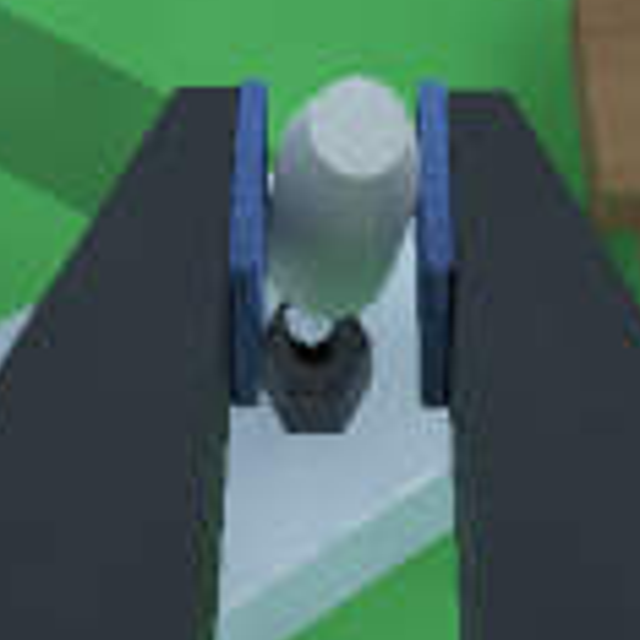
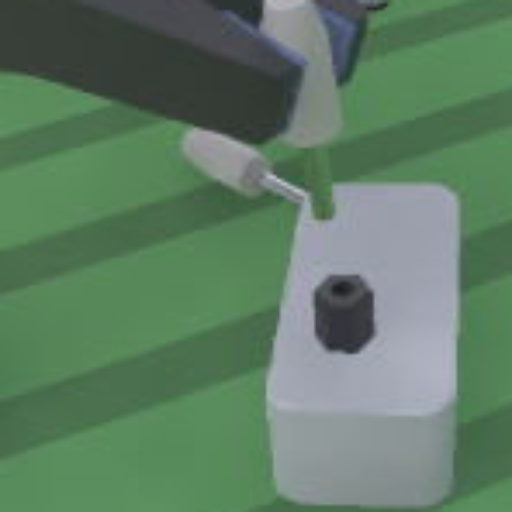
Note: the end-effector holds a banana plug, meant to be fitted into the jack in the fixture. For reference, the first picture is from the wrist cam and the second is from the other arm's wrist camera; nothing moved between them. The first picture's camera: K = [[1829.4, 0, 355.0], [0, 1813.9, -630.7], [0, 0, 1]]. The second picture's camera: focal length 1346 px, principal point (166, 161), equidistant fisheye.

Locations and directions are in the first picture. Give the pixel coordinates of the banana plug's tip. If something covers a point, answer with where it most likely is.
(310, 320)
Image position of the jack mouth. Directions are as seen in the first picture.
(314, 341)
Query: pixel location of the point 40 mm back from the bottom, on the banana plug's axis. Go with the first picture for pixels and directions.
(357, 135)
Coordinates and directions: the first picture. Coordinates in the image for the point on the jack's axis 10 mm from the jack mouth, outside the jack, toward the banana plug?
(313, 299)
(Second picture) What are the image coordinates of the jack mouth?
(343, 289)
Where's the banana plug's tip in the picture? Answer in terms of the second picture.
(325, 216)
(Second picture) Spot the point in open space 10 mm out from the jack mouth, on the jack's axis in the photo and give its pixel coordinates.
(340, 242)
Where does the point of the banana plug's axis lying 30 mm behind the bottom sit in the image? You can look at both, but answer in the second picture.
(298, 64)
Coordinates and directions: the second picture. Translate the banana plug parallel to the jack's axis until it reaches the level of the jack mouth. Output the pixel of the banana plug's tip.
(329, 282)
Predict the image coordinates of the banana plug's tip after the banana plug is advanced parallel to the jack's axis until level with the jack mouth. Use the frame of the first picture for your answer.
(311, 377)
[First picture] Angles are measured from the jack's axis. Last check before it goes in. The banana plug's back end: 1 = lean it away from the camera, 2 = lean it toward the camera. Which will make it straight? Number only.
1
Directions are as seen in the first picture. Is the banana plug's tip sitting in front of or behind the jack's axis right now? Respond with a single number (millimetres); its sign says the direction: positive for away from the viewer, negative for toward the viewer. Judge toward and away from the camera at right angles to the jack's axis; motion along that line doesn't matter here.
-3
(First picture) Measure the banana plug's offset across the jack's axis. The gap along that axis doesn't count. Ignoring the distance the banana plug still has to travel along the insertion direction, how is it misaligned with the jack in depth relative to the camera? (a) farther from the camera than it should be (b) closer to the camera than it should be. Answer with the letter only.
b
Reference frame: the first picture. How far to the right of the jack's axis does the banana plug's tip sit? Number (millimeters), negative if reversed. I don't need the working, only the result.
0
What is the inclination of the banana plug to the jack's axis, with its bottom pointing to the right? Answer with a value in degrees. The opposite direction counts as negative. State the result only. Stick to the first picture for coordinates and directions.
-5
